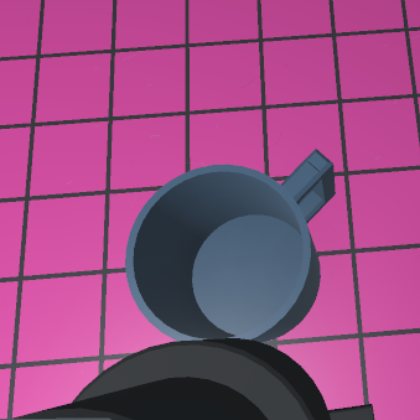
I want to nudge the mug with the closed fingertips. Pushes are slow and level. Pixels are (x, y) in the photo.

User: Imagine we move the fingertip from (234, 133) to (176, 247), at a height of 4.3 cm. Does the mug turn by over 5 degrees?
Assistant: Yes.
